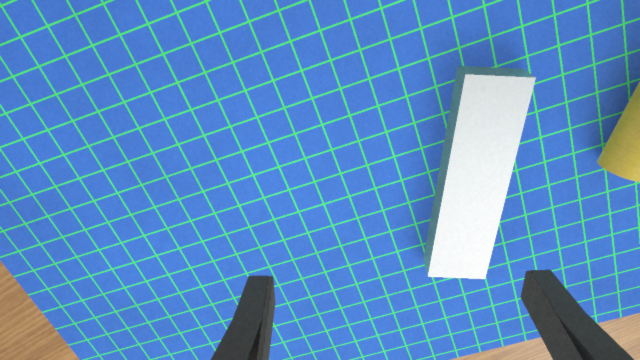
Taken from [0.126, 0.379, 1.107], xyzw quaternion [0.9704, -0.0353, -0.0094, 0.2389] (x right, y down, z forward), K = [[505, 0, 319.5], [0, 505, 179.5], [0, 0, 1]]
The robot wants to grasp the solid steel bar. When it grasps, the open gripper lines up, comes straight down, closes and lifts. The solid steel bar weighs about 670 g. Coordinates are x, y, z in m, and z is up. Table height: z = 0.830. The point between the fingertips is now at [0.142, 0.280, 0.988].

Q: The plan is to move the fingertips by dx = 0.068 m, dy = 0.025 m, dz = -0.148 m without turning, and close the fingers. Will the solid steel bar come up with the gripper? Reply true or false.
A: false
